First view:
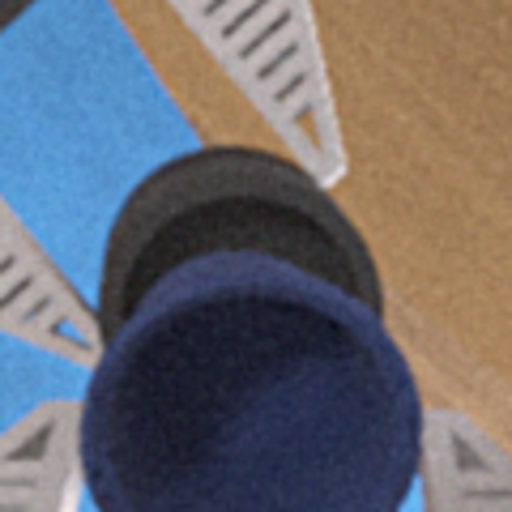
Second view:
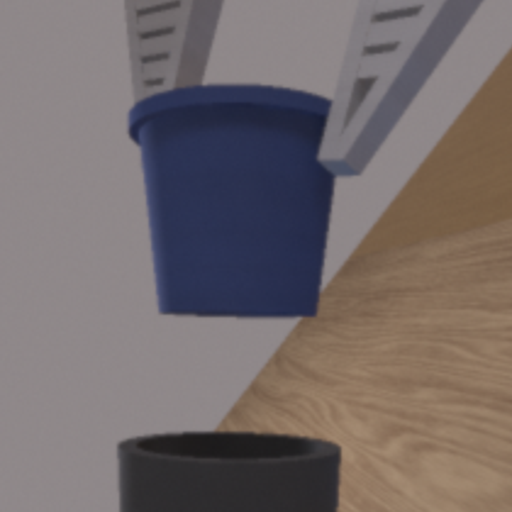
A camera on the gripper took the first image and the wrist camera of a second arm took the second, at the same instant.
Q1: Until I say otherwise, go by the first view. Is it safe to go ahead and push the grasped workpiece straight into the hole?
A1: Yes. It's lined up and straight, so slide it straight in.

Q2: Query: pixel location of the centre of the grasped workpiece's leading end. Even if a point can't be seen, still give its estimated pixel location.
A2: (236, 358)

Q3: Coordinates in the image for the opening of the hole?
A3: (242, 316)

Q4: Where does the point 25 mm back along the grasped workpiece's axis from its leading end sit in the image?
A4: (254, 438)

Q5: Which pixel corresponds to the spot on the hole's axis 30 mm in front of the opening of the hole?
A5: (263, 392)

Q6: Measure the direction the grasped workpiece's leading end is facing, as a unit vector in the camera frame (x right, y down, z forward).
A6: [-0.15, -0.35, 0.92]

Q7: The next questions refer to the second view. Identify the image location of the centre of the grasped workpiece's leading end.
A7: (237, 314)

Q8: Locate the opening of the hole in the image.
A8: (229, 444)

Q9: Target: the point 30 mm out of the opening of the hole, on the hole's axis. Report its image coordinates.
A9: (231, 249)

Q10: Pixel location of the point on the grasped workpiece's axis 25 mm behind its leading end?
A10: (240, 132)

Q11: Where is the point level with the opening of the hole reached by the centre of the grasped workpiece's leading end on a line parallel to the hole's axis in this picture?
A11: (236, 446)

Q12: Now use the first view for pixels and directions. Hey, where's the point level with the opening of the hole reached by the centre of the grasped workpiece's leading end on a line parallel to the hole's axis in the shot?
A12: (225, 310)
